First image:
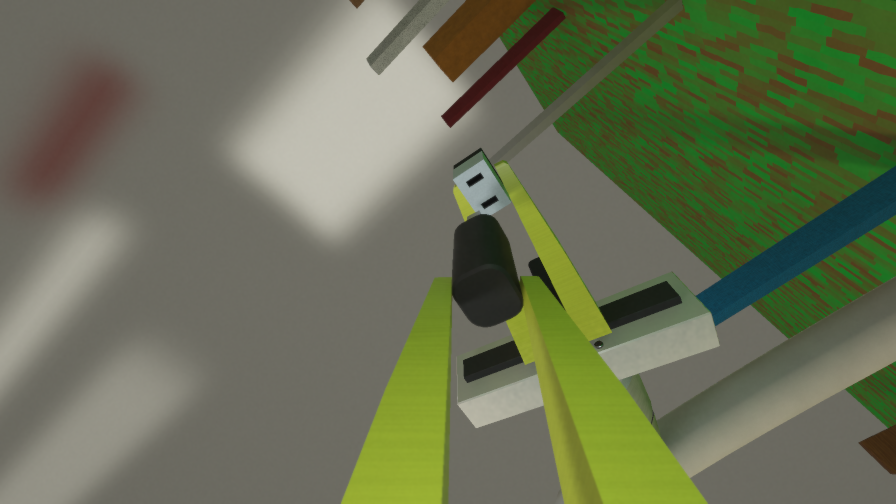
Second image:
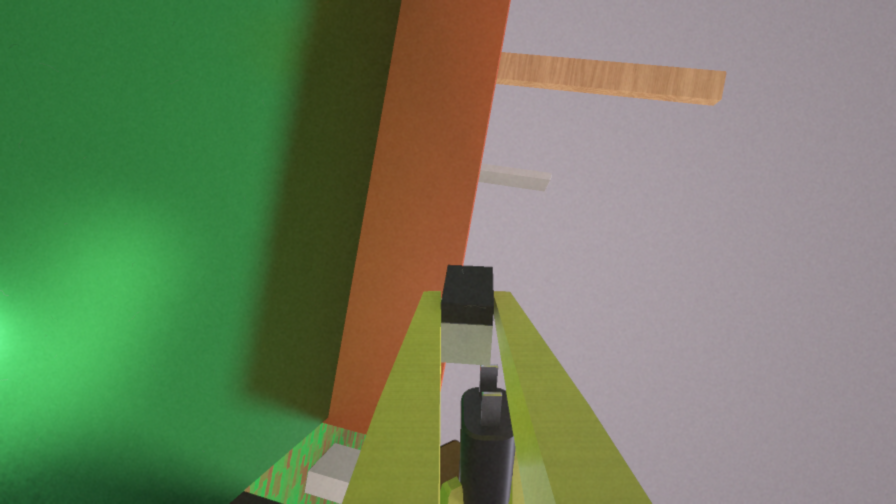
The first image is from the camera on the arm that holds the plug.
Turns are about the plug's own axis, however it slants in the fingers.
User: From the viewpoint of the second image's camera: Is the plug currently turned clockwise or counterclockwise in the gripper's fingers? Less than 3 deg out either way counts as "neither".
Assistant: clockwise

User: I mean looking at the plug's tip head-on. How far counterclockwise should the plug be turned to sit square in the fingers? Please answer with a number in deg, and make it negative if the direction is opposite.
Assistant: 29

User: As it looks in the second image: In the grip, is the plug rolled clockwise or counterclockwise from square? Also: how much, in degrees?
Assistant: 29 deg clockwise

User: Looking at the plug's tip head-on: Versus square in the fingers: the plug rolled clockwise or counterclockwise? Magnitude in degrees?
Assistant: 29 deg clockwise
